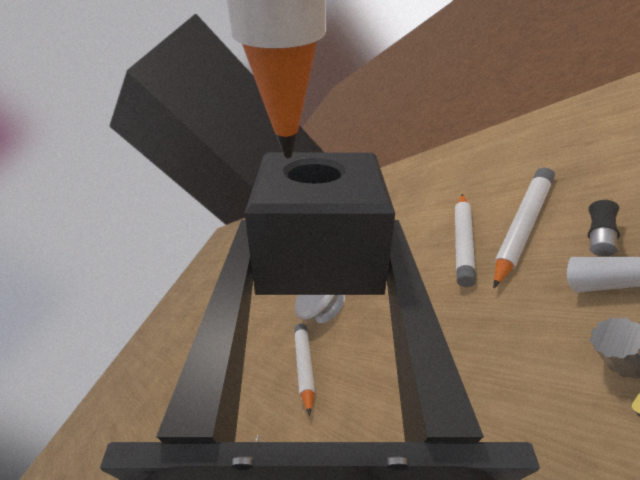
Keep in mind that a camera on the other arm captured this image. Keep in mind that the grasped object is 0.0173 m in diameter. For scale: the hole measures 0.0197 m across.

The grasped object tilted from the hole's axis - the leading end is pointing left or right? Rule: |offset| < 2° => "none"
none

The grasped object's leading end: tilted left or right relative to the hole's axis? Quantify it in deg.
right, 1°

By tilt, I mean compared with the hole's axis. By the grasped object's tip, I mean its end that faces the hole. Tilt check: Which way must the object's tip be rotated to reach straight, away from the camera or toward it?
The tip must be rotated 11° toward the camera.

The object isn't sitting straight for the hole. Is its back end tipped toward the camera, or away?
Toward

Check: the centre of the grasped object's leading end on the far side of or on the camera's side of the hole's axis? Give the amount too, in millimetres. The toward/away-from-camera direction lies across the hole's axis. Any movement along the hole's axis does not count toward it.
camera's side, 45.2 mm

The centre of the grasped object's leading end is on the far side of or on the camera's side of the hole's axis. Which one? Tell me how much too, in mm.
camera's side, 45.2 mm

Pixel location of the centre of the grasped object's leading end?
(288, 156)

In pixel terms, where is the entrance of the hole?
(314, 170)

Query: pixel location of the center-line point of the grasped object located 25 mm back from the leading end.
(279, 40)

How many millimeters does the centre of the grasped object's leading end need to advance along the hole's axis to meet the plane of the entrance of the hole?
23.2 mm

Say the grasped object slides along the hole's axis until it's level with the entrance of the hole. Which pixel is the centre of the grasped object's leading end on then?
(292, 238)
